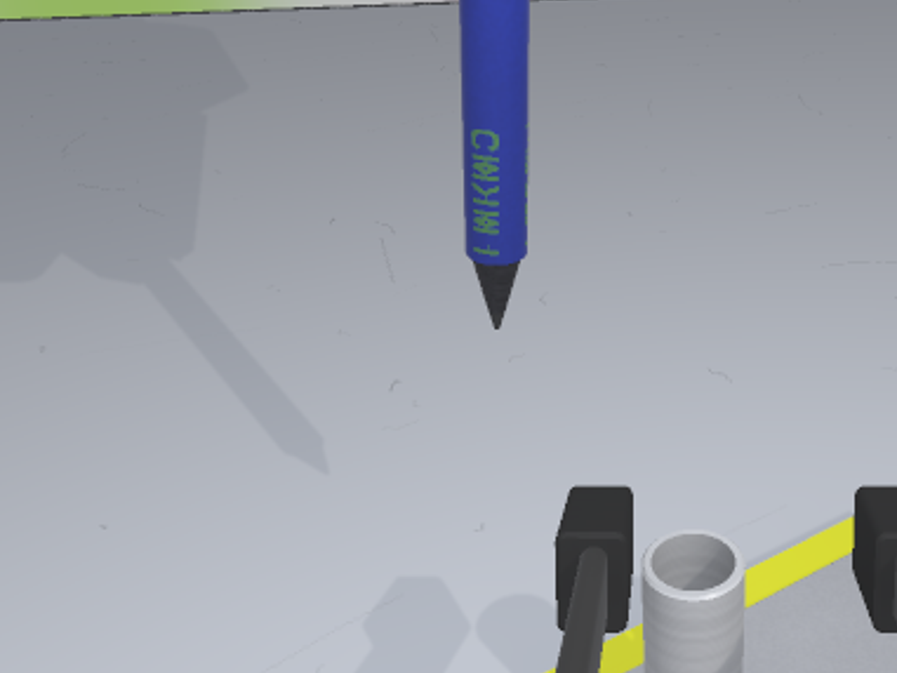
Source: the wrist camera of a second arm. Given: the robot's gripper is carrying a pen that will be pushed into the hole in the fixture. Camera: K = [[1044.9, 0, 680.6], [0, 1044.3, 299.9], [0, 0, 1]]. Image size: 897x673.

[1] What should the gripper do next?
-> Swing the pen's tail end 5° left and 3° away from the camera, pivoting on its lower end. Move the pen 0.0242 m right and 0.0242 m towards the camera. Then guide it straight in.

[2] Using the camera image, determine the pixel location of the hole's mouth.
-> [693, 561]

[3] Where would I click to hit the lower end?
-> [497, 327]

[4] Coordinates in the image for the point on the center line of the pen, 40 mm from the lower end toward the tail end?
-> [494, 39]

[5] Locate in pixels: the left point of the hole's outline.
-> [651, 564]

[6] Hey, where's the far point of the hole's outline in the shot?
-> [688, 533]

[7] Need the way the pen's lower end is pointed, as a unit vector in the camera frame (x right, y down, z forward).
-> [-0.08, 0.87, 0.49]

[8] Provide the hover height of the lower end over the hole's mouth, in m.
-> 0.0227 m

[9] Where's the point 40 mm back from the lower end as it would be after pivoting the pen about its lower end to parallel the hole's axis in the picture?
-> [467, 34]

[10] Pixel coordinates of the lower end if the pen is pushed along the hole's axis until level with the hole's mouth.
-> [510, 463]

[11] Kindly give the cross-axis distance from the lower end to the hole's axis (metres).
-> 0.0342 m
